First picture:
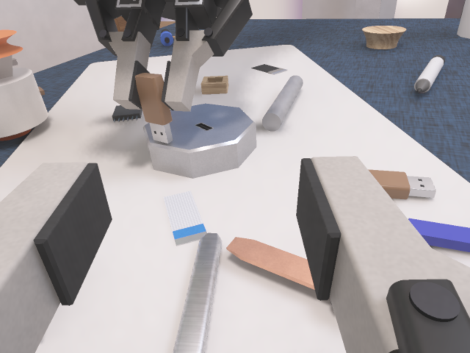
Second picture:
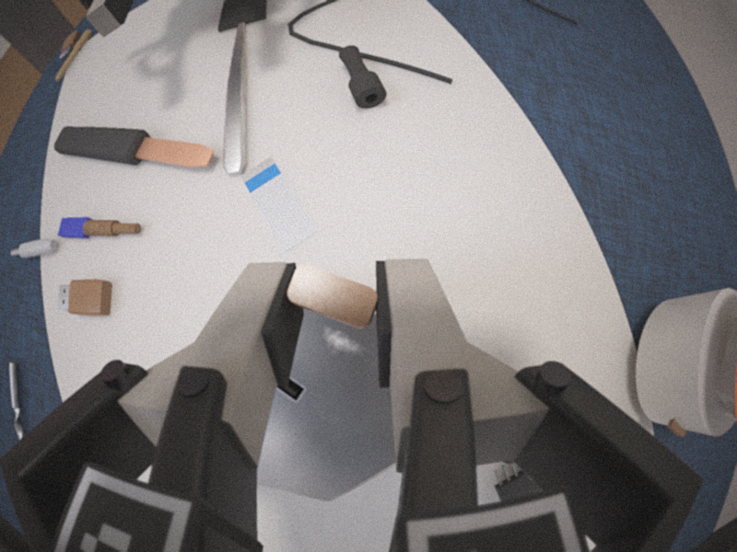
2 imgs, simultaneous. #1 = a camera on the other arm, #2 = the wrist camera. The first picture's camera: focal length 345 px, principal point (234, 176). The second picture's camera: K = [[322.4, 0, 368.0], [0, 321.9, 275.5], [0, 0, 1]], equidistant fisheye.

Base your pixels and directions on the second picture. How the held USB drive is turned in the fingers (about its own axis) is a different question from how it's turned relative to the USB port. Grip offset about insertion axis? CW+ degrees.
+21°
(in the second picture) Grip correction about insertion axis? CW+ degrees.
-21°
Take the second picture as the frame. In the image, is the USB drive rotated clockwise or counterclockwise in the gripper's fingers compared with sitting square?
clockwise
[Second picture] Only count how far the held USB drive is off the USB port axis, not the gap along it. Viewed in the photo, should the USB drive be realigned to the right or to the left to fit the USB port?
Left
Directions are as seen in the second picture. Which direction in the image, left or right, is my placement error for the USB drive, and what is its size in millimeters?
Right, 17 mm
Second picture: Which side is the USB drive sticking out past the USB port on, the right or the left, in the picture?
right
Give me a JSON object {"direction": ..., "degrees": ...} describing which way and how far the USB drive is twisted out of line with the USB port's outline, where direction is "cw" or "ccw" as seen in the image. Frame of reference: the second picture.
{"direction": "ccw", "degrees": 14}
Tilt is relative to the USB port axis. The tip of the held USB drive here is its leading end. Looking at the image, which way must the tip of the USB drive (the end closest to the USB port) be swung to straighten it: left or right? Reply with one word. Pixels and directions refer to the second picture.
right
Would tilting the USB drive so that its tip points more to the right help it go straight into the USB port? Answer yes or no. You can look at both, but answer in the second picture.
yes
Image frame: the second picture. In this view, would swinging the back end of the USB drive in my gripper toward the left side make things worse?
No
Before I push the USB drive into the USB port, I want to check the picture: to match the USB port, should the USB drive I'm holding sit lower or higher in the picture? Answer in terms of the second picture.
lower
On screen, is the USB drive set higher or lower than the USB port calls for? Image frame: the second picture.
higher
